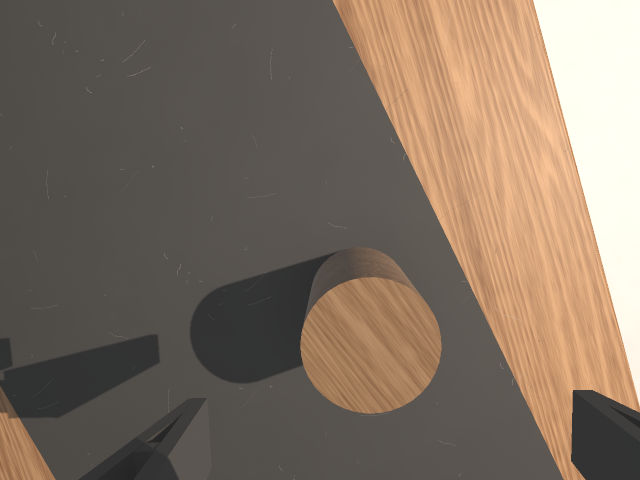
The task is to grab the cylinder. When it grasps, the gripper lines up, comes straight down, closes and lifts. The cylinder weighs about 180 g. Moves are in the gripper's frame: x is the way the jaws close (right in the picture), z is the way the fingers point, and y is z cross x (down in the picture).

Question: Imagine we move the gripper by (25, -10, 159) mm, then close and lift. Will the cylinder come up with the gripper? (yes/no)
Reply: no

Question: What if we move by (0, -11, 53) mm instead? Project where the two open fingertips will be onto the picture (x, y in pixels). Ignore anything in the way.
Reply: (248, 320) and (494, 313)

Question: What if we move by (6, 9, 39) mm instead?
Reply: (264, 395) and (530, 389)

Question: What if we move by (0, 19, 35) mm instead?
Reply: (242, 433) and (513, 428)
